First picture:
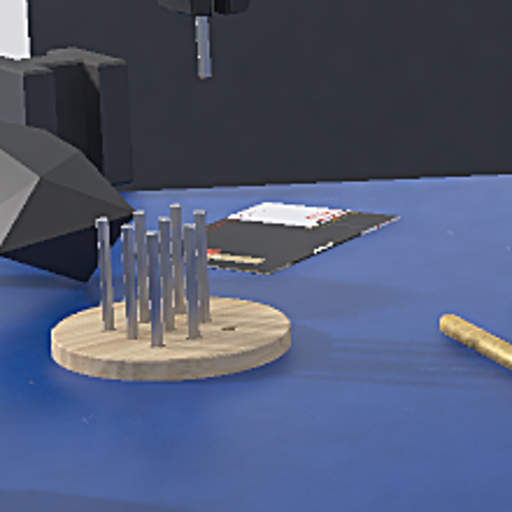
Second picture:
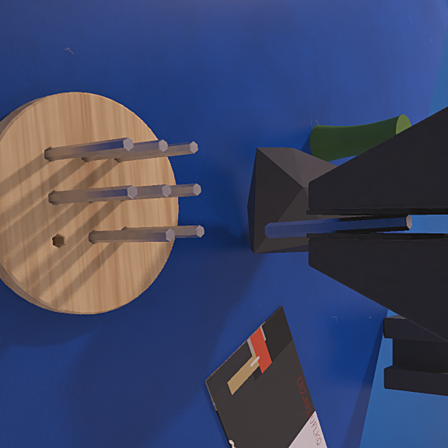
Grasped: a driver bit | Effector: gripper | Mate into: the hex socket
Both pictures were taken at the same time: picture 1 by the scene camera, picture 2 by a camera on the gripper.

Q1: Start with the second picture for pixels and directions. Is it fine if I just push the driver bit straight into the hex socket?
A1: No. Twist the driver bit 5° anticlockwise, as seen from its rear end. Shift the driver bit 1.4 mm toward the bottom of the picture and 4.5 mm nearer to the camera. Then slide it straight in.
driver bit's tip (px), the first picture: [205, 76]
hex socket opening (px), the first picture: [229, 328]
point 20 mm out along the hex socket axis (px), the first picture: [226, 258]
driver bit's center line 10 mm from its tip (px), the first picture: [202, 40]
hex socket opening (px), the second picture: [58, 240]
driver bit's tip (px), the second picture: [268, 230]
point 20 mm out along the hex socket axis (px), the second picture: [106, 240]
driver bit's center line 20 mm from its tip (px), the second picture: [342, 226]
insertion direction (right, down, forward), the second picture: [-0.88, 0.03, 0.48]
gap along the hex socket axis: 70.1 mm
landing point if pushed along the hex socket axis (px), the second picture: [73, 235]
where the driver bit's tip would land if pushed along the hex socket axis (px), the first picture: [216, 326]
